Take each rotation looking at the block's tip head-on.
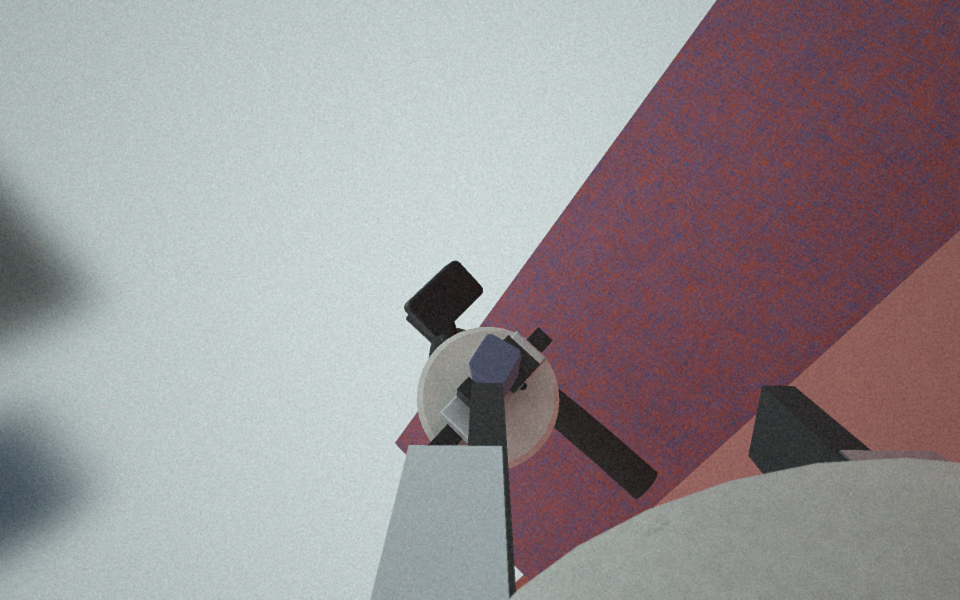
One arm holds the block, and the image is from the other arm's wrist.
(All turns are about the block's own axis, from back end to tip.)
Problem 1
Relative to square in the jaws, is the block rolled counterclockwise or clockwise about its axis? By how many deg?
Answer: 11.3 degrees counterclockwise
